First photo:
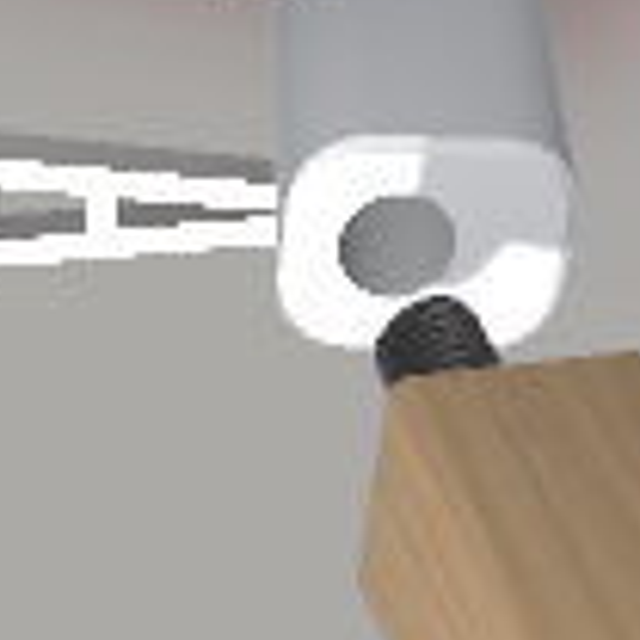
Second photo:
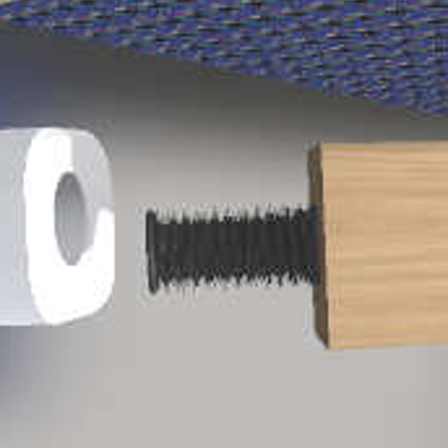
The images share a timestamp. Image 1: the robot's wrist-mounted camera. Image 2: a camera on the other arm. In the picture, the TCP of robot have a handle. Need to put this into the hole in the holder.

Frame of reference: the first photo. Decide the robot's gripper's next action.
Swing the handle's rear end 14 deg left and 4 deg toward the camera, pivoting on its tip. Move the handle 1.6 mm left and 4.6 mm toward the camera. Then slide it straight in.
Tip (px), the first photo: [424, 340]
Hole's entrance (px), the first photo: [396, 246]
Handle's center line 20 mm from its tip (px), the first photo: [499, 480]
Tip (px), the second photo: [148, 252]
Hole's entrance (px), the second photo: [70, 219]
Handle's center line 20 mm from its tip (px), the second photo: [324, 244]
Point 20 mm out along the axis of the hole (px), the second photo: [244, 212]
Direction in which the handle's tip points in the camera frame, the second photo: [-0.99, 0.04, -0.11]
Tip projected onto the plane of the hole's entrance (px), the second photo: [80, 254]
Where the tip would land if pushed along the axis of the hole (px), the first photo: [419, 287]

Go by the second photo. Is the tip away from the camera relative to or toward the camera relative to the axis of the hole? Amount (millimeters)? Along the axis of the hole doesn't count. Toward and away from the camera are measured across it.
2.8 mm away

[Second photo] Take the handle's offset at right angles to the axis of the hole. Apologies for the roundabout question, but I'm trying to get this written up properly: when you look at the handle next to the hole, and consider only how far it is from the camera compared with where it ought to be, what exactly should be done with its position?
Move it closer to the camera
